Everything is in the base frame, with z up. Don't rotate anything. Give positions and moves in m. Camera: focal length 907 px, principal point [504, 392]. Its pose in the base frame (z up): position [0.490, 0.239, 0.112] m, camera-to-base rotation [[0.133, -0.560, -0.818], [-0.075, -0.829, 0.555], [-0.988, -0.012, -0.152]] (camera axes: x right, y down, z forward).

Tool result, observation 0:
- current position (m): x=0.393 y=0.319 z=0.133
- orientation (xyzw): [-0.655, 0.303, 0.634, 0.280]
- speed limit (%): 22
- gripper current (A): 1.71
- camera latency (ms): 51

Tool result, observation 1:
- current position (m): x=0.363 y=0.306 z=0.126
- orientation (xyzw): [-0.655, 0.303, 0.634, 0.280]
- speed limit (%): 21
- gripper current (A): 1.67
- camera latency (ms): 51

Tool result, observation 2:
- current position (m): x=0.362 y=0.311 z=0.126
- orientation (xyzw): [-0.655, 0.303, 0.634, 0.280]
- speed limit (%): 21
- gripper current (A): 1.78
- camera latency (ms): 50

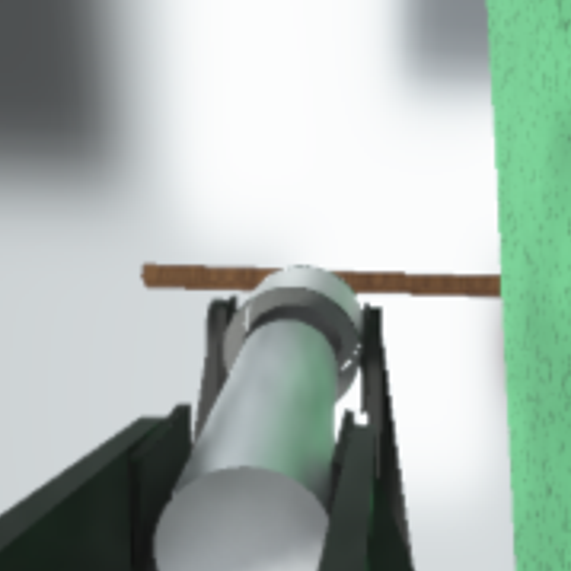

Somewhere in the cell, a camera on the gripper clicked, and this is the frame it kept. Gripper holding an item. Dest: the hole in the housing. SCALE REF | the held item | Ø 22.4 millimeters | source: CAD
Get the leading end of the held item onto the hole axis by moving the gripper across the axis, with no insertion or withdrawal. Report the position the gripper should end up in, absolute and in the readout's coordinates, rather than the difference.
x=0.362 y=0.311 z=0.126
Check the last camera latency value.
50 ms
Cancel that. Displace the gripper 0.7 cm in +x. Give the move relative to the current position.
x=0.007 y=0.000 z=0.000
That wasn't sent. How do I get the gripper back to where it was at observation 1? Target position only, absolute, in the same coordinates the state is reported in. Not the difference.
x=0.363 y=0.306 z=0.126
